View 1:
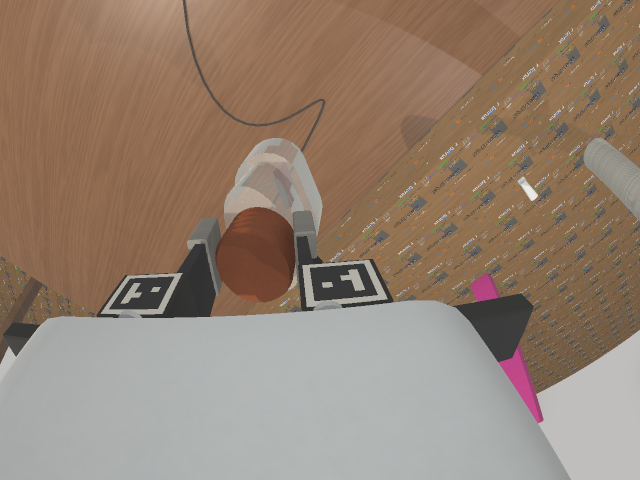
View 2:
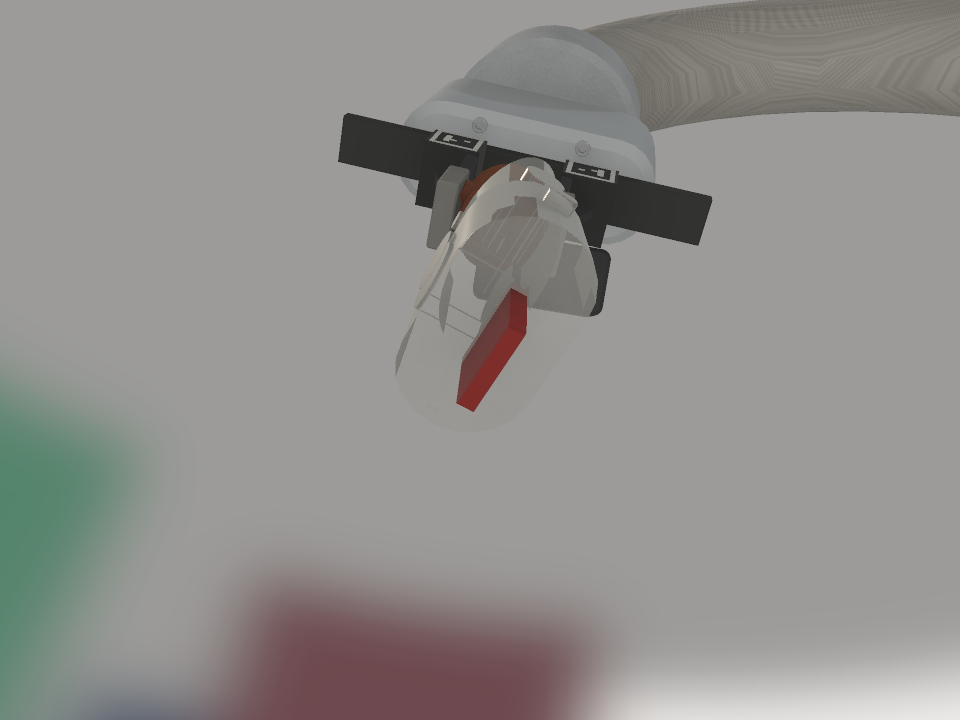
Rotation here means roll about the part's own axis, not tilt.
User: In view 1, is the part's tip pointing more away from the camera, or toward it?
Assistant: Away

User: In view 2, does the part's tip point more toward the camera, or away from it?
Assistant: Toward

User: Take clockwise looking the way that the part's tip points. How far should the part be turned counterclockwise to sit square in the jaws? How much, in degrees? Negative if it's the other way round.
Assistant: -19
